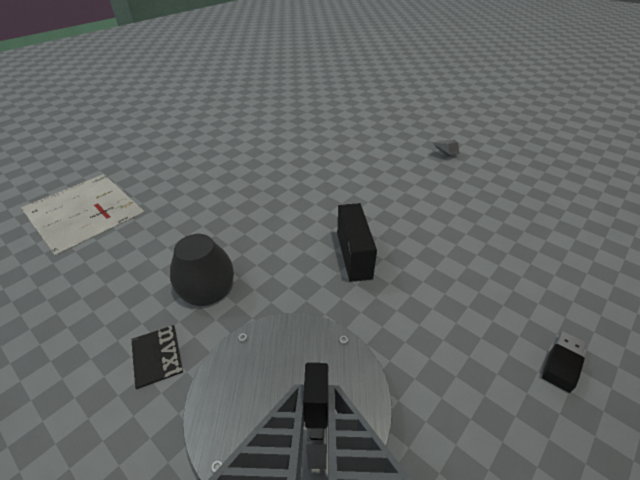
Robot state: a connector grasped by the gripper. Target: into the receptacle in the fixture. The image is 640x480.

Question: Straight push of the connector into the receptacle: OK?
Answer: Yes. It's lined up and straight, so guide it straight in.
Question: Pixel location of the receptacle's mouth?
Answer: (317, 423)
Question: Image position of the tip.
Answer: (316, 421)
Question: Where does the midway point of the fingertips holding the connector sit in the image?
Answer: (316, 394)
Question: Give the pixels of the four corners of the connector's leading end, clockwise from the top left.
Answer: (311, 406), (323, 406), (322, 438), (310, 438)
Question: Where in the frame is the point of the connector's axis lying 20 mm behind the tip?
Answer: (316, 398)
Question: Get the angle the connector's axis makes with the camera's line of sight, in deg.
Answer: 22
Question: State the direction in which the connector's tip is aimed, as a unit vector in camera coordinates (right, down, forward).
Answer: [0.01, 0.73, 0.68]
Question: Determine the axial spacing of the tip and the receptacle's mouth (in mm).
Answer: 1.4
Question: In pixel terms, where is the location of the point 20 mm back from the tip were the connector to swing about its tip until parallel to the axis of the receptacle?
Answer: (316, 398)
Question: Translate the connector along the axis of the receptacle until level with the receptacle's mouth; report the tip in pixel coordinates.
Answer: (317, 423)
